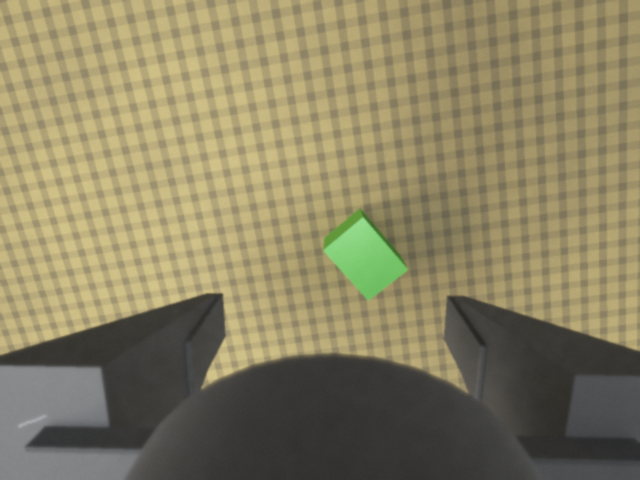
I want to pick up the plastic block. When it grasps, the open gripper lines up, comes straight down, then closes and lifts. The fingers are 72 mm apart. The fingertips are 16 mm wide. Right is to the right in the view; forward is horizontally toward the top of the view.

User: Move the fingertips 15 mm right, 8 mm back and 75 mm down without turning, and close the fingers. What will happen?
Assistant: It's held firmly, and lifts cleanly.

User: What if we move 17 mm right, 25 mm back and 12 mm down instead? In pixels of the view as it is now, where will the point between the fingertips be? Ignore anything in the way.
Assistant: (380, 366)

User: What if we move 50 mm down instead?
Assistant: (334, 267)

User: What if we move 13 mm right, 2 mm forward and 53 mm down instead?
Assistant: (363, 261)

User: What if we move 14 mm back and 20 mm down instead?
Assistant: (333, 327)

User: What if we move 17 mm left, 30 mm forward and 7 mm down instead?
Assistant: (283, 220)

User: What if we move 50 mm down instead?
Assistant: (334, 267)

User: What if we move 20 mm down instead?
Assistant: (334, 293)

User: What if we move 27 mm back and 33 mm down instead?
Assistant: (333, 342)
